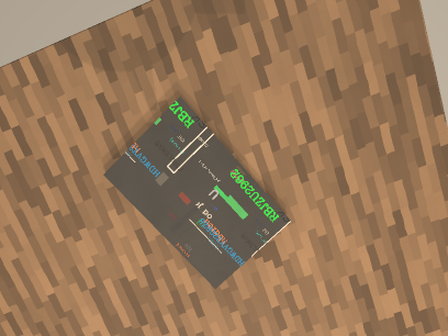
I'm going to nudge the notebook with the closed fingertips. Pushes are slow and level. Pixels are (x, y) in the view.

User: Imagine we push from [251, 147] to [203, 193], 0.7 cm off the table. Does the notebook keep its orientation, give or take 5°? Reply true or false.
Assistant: true
